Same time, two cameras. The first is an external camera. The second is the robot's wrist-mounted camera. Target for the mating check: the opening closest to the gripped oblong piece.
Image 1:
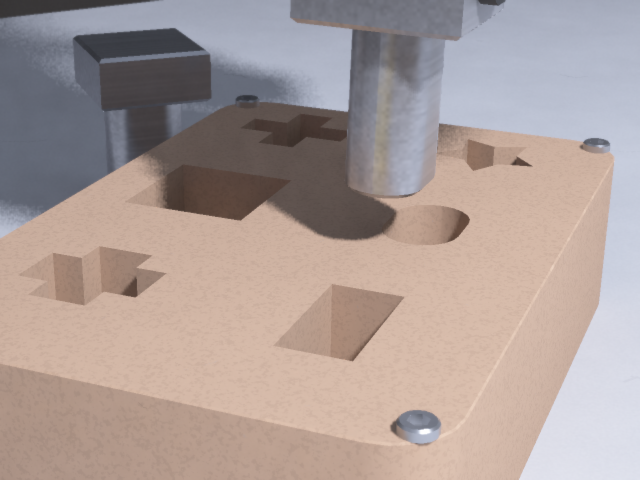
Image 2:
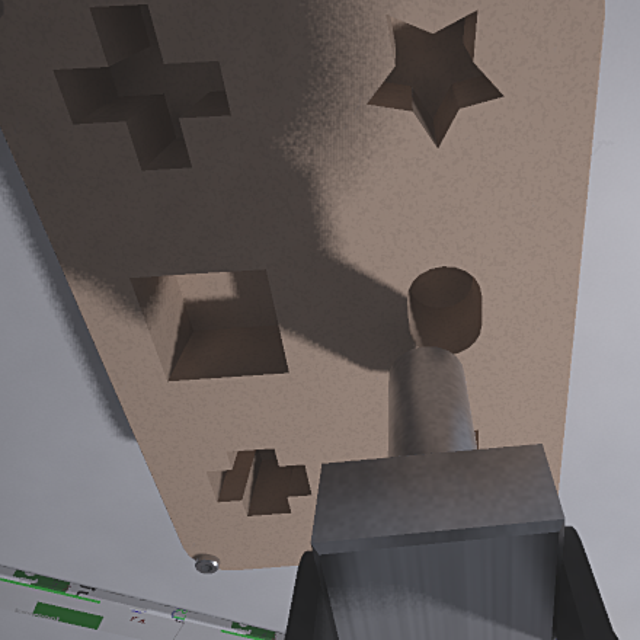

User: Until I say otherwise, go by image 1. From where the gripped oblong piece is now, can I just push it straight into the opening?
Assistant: No. Move the gripped oblong piece 0.76 cm right and 0.86 cm farther from the camera. Then slide it straight in.
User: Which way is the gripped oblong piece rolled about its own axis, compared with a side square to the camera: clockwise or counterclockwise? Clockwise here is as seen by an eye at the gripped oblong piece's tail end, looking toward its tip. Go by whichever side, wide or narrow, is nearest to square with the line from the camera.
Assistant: clockwise
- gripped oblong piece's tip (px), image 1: (390, 182)
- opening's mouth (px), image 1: (426, 224)
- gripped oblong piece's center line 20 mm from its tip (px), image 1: (396, 82)
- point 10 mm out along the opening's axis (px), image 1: (428, 178)
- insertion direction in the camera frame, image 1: [-0.01, 0.93, 0.38]
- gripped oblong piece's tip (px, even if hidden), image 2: (427, 388)
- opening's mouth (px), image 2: (445, 313)
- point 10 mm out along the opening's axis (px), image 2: (448, 341)
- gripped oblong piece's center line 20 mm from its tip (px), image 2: (433, 462)
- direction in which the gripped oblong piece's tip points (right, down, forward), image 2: [-0.07, -0.48, 0.87]
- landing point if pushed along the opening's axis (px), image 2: (425, 352)
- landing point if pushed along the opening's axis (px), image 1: (388, 238)
